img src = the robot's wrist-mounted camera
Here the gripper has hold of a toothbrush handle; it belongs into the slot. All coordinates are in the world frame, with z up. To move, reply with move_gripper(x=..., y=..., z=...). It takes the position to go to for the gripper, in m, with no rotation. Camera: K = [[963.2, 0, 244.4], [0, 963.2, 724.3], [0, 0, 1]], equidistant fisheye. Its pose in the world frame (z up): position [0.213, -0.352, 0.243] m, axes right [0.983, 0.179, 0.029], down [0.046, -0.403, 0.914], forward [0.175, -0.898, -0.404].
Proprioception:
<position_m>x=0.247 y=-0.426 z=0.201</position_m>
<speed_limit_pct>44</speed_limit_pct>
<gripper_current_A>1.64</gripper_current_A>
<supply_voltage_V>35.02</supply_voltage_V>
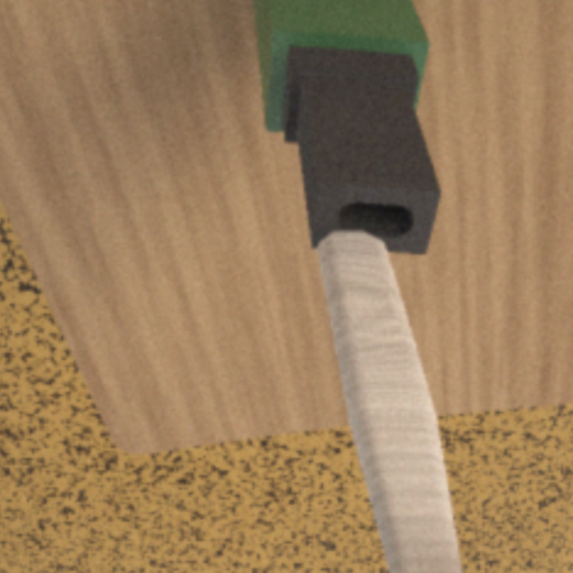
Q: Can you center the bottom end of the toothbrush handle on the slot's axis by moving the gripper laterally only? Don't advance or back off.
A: move_gripper(x=0.250, y=-0.422, z=0.201)

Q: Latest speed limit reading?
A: 44%
